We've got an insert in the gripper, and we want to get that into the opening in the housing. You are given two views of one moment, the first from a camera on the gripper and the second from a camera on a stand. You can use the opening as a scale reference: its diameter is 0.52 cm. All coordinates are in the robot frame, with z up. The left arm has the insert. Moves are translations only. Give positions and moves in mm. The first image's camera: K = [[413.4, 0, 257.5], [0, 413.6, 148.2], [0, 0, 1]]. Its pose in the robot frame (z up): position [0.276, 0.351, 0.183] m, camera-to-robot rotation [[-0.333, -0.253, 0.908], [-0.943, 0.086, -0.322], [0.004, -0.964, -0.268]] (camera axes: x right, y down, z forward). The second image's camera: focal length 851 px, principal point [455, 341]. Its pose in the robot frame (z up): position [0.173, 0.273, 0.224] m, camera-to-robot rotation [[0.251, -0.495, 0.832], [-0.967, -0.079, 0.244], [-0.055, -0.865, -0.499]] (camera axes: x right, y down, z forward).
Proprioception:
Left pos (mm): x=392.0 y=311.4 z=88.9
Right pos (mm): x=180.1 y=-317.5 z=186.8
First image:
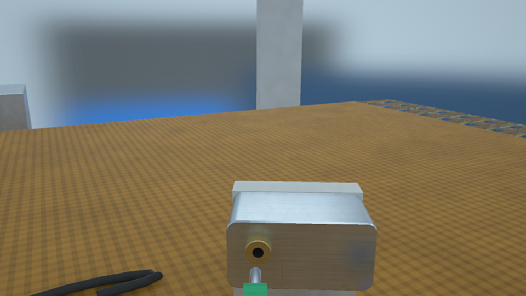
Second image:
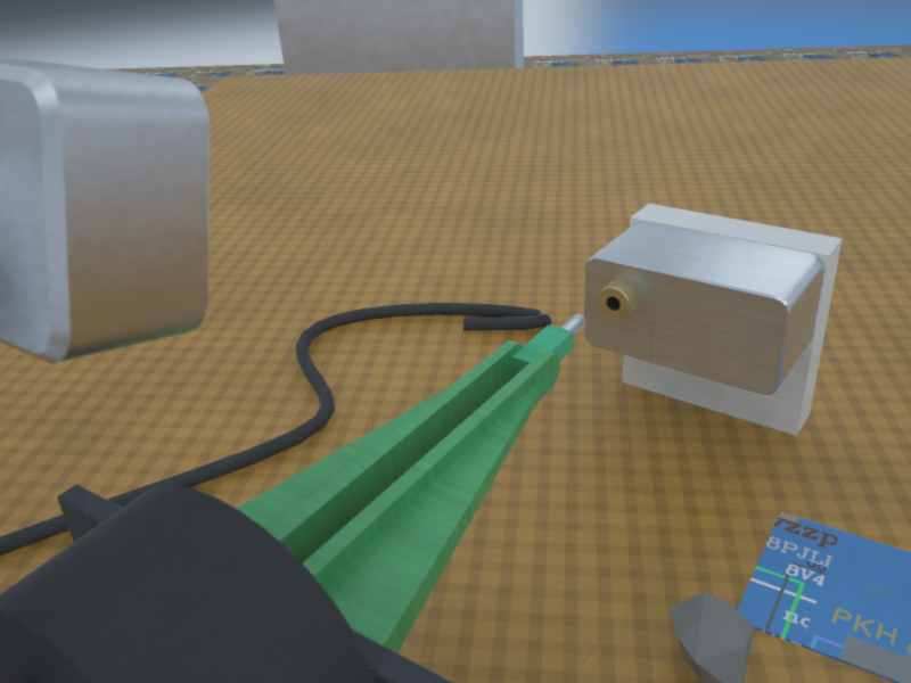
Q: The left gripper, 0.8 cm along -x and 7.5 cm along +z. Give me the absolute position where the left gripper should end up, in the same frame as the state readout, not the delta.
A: x=384.0 y=311.4 z=163.9
